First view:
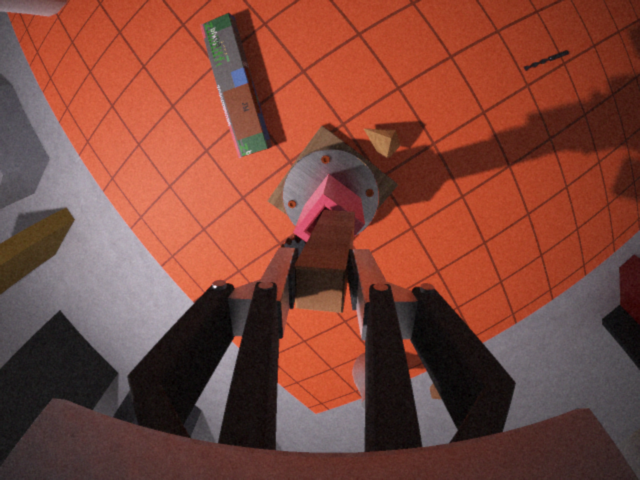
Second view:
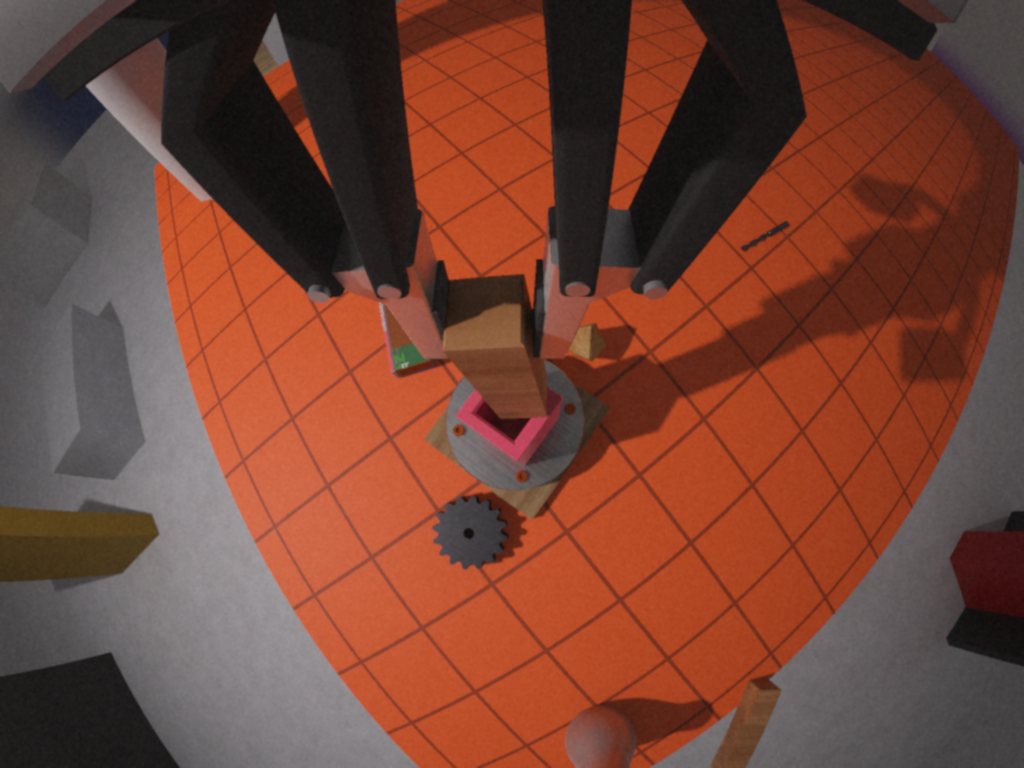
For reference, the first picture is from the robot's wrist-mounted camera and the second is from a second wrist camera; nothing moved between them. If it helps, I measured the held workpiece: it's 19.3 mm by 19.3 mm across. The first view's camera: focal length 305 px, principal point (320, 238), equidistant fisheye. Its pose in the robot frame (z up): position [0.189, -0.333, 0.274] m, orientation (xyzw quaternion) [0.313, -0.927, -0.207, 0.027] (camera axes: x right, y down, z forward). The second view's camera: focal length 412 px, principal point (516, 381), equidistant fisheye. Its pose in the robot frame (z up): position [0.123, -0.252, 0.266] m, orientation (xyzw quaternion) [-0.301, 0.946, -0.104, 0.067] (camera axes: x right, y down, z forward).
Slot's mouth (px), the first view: (328, 228)
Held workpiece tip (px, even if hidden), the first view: (339, 225)
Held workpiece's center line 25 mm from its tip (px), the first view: (334, 239)
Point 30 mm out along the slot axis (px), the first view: (325, 248)
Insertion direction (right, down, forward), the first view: [0.08, -0.40, 0.91]
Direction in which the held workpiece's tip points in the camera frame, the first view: [0.15, -0.35, 0.93]
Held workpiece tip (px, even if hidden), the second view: (524, 395)
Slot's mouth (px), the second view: (508, 406)
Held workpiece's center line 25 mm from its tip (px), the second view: (515, 378)
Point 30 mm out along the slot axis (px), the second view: (501, 391)
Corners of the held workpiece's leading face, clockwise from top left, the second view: (503, 376), (544, 375), (545, 415), (503, 417)
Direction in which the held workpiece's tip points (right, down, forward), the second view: [0.13, 0.29, 0.95]
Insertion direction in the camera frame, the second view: [0.06, 0.24, 0.97]
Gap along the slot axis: 3.6 mm
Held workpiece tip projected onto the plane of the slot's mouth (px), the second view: (524, 397)
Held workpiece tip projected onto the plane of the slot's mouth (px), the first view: (339, 223)
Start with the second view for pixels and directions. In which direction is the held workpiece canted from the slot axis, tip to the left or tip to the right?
Right
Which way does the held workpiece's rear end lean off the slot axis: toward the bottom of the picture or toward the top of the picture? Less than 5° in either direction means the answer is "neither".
neither
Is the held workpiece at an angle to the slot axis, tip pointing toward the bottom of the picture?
Yes
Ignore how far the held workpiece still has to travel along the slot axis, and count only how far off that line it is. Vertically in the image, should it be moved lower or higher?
Lower
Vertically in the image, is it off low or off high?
High
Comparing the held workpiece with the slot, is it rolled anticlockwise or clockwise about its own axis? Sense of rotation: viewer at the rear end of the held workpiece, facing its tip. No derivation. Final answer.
Anticlockwise
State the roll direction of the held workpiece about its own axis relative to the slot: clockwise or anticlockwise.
Anticlockwise
